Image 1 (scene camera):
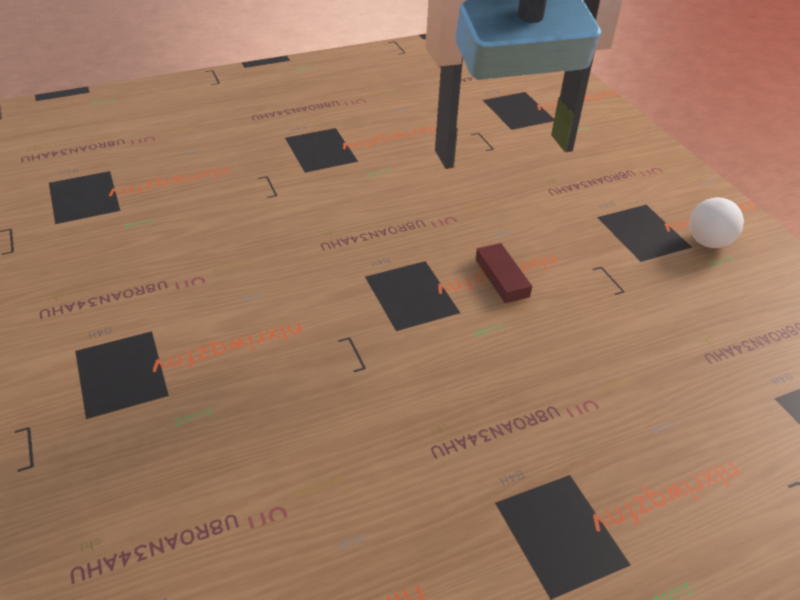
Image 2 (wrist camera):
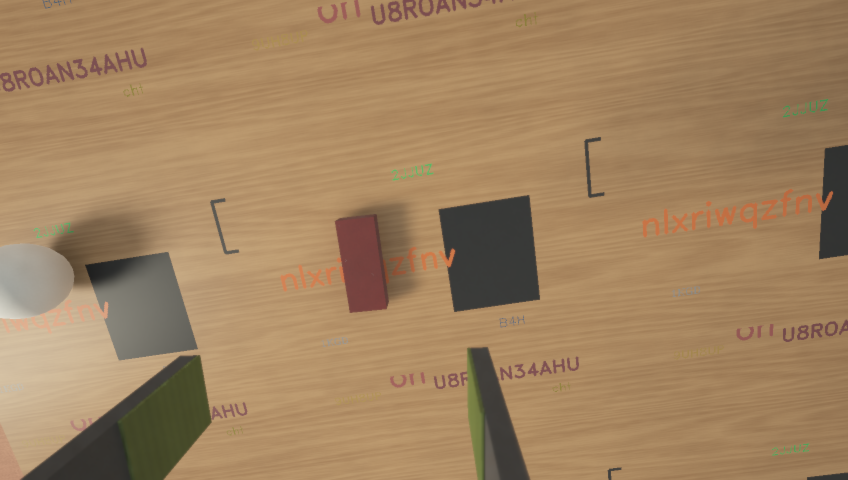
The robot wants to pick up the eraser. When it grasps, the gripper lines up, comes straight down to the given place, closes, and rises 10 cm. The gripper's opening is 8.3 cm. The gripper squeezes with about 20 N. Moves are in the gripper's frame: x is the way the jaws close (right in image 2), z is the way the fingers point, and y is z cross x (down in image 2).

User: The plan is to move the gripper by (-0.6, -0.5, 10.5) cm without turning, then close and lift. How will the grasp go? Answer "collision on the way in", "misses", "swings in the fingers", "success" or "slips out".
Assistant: success
